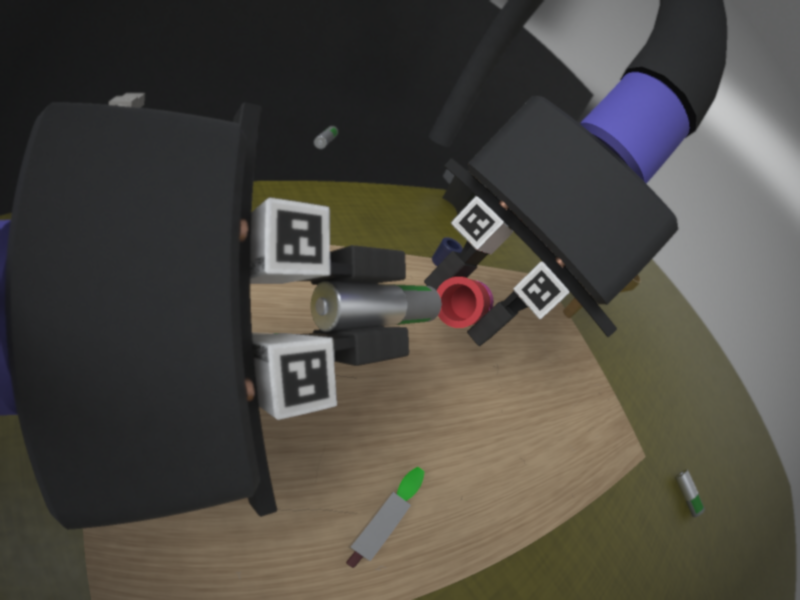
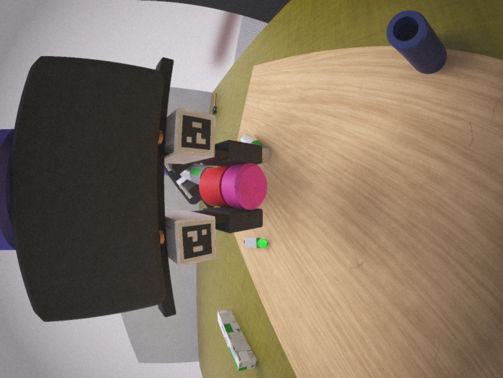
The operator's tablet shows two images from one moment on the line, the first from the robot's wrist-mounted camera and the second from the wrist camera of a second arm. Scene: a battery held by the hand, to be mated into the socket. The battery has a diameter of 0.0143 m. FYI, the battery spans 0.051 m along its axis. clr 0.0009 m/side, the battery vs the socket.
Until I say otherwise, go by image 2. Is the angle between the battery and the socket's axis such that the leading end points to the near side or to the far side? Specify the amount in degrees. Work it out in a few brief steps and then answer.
Leading end at (210, 177)
50 mm back along its center line: (187, 170)
If it were straight, that would be at (176, 180)
The difference has a component of 9.8 px to the far side
At about 1.02 px/mm, that's 9.8 / 1.02 = 9.6 mm
Its rear end leans asin(9.6 / 50) = 11° that way, so its leading end points to the near side
So: near side, 11°
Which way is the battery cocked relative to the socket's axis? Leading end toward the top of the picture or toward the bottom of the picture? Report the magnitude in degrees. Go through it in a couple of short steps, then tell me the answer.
Leading end at (210, 177)
50 mm back along its center line: (187, 170)
If it were straight, that would be at (176, 180)
The difference has a component of 9.6 px toward the top of the picture
At about 1.17 px/mm, that's 9.6 / 1.17 = 8.2 mm
Its rear end leans asin(8.2 / 50) = 9° that way, so its leading end points toward the bottom of the picture
So: down, 9°
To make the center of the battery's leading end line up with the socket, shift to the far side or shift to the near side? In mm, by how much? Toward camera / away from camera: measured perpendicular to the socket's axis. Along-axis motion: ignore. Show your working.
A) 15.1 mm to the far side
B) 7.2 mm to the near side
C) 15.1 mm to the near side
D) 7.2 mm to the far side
Image 2: leading end at (210, 177), socket at (215, 186)
Image 1: leading end at (426, 303), socket at (458, 302)
Let g be the gap along the axis, d the offset away from image 2's camera, and s the offset downward in image 2
s ≈ -5.5 mm
In image 2 it looks 3.1 mm out along the axis: 0.6 g - 0.8 d - 0.03 s = 3.1
In image 1 it looks 12.5 mm out along the axis: 0.26 g + 0.77 d - 0.58 s = 12.5
Solving: g = 14.5 mm, d = 7.2 mm
So: B
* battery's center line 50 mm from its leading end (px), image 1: (323, 306)
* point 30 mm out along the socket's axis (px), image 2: (189, 186)
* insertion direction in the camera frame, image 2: [0.73, 0.00, -0.68]
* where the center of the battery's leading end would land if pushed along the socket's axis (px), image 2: (224, 176)
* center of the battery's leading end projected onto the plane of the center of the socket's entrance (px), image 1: (438, 303)
